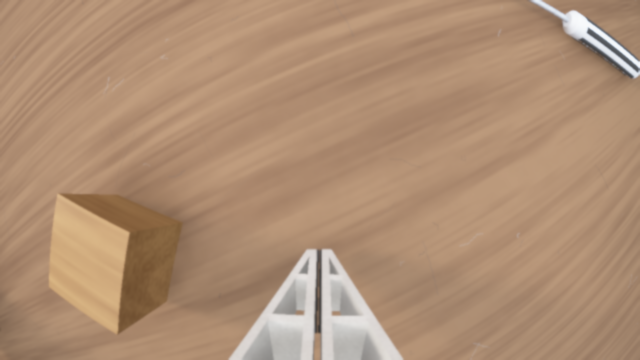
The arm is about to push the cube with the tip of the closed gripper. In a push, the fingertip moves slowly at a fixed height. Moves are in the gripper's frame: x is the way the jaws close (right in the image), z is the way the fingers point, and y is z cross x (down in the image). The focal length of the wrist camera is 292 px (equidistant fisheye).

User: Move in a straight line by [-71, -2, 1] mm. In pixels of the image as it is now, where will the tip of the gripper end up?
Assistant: [127, 236]

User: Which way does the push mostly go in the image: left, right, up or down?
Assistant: left

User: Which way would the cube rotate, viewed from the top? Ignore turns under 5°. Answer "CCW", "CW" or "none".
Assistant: CCW

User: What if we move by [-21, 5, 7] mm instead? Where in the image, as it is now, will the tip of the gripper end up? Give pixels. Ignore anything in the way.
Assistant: [259, 254]

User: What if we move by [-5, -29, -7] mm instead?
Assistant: [301, 180]

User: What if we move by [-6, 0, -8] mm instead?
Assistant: [299, 273]
